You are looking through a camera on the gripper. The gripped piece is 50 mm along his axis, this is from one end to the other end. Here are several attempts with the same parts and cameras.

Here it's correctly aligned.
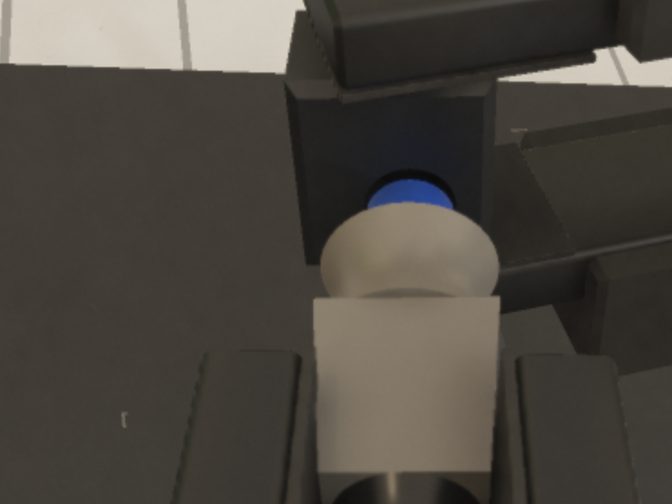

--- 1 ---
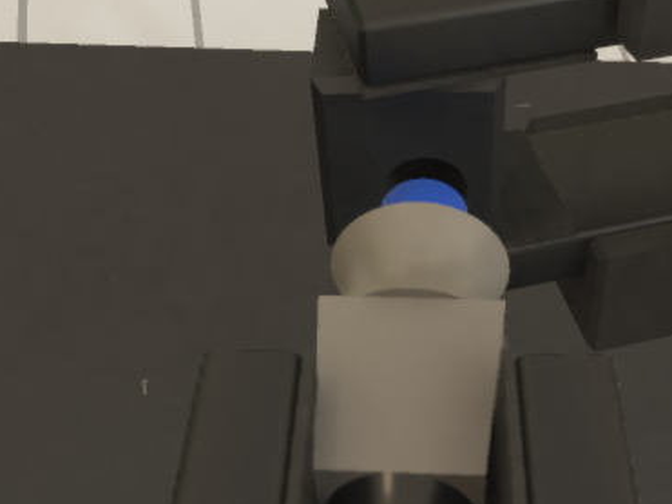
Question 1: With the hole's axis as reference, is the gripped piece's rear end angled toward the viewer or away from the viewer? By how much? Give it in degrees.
toward, 1°
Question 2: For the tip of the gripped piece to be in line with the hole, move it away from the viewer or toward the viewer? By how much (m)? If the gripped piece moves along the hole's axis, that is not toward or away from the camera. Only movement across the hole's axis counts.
away, 0.0055 m
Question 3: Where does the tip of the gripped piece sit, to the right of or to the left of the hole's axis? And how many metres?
left, 0.0001 m
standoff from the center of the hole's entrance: 0.0099 m
